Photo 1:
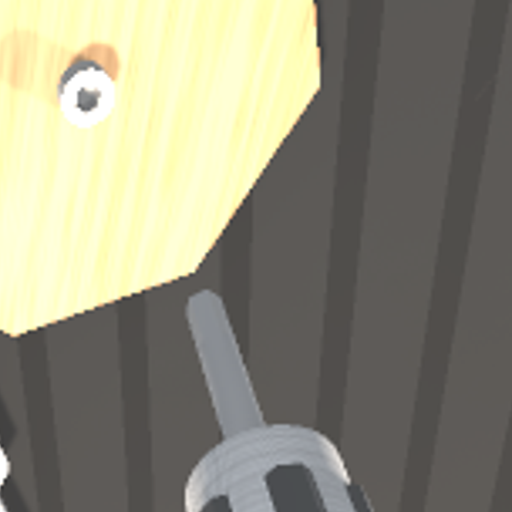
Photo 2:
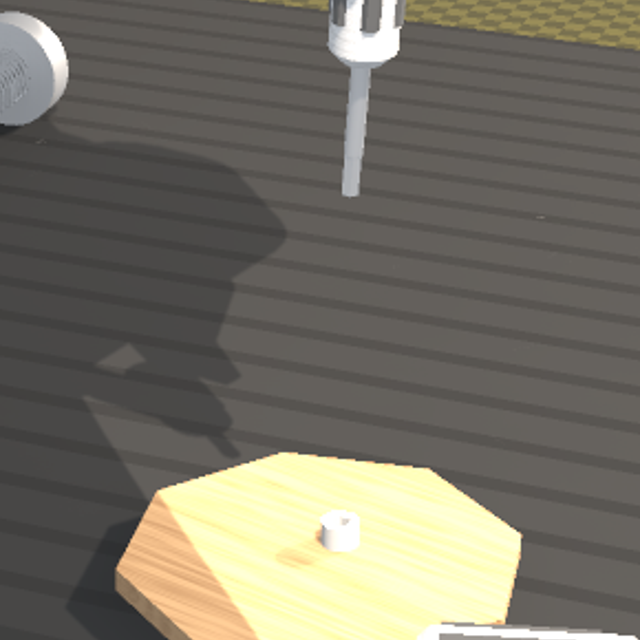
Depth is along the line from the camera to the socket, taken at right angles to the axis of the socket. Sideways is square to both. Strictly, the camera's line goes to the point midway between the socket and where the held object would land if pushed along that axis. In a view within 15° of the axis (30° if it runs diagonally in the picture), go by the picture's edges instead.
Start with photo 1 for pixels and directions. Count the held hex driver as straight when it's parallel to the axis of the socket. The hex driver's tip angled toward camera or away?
toward

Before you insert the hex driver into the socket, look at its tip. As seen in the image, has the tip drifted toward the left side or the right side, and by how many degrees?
The right side, 5 degrees

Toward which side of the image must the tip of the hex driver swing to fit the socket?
Left
